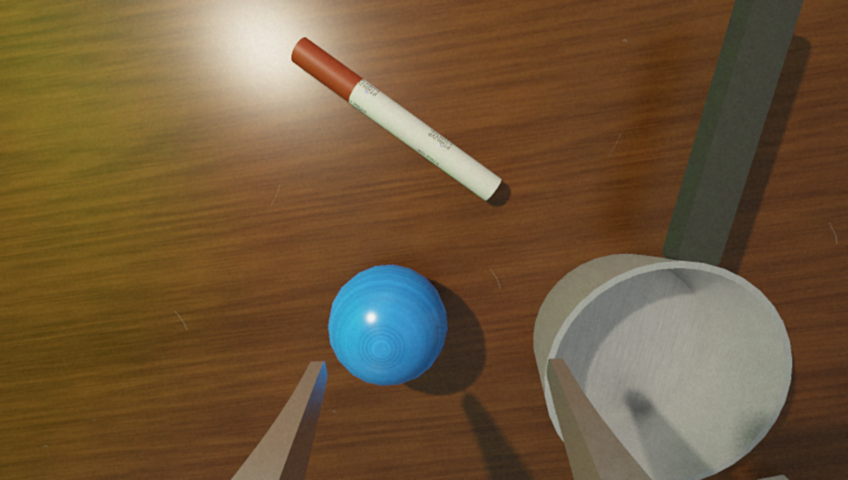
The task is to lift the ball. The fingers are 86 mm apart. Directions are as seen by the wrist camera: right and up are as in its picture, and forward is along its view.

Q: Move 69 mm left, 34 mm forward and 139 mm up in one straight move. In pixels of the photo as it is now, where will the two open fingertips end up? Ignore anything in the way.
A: (198, 54) and (377, 48)

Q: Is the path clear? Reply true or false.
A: true
